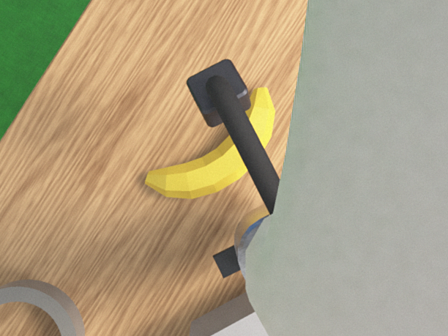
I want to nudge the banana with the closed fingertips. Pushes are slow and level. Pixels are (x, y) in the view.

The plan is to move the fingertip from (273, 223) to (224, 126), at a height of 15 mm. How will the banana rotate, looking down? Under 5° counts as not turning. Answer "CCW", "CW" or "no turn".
CCW
